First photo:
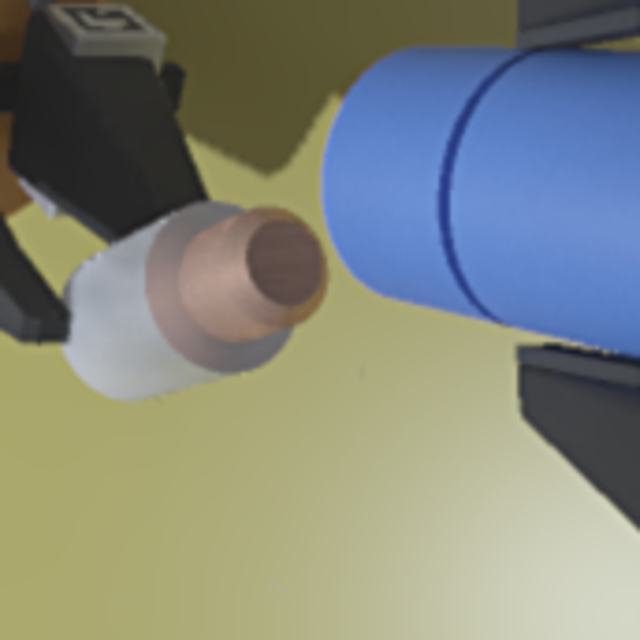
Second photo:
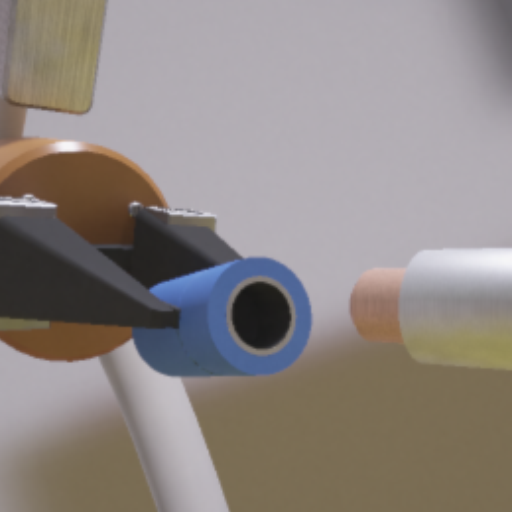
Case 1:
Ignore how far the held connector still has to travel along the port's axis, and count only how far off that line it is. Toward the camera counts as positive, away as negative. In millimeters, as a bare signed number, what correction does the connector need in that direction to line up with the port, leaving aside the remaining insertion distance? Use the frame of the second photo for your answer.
11.4
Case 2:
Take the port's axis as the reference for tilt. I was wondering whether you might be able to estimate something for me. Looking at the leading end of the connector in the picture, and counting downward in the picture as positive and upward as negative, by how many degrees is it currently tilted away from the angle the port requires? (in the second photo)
-8°
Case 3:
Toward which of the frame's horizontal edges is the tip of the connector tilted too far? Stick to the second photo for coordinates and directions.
Toward the top edge
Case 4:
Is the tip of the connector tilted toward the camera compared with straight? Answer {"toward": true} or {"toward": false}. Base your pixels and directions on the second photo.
{"toward": true}
